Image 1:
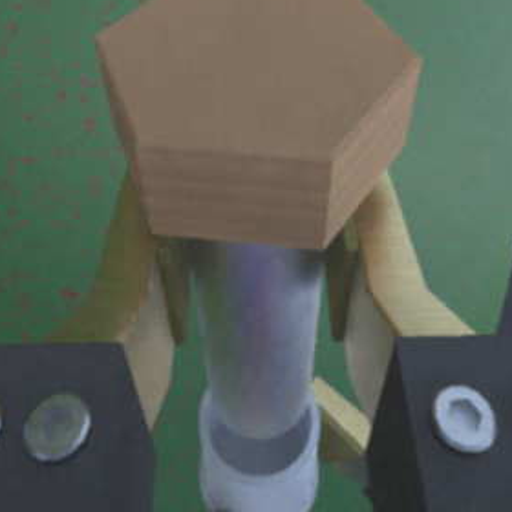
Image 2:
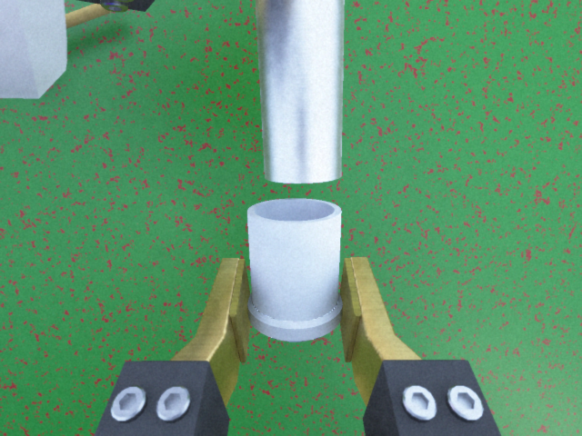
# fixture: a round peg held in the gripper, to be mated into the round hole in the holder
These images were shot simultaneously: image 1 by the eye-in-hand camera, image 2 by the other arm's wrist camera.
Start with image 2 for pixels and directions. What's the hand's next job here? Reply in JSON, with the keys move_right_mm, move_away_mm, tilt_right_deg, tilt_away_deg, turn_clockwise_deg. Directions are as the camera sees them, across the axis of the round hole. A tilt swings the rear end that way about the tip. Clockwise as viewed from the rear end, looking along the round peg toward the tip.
{"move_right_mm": -2.4, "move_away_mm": -1.8, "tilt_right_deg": 1, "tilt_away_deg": 0, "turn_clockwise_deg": 0}
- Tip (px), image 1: (259, 384)
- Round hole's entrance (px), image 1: (259, 417)
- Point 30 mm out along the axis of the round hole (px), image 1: (260, 349)
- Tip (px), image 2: (302, 176)
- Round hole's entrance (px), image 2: (294, 209)
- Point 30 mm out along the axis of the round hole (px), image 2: (293, 94)
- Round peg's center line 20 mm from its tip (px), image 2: (301, 99)
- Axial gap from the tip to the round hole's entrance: 0.90 cm
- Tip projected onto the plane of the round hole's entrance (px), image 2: (302, 207)
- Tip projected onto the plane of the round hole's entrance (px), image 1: (259, 402)
